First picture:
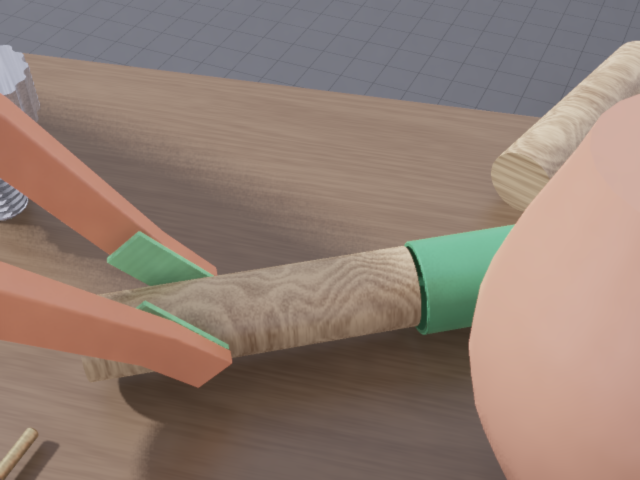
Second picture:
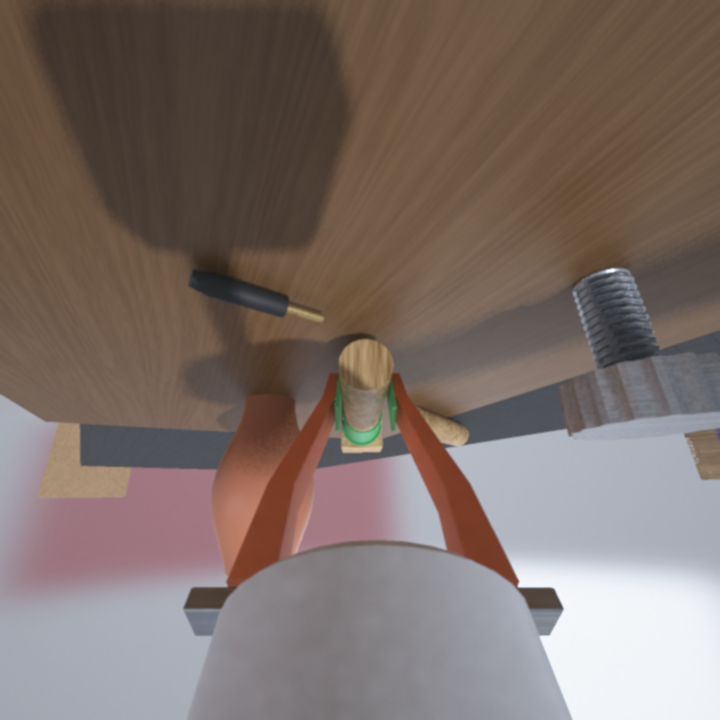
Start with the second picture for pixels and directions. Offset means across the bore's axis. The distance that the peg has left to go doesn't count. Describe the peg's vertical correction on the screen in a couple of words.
Move it up
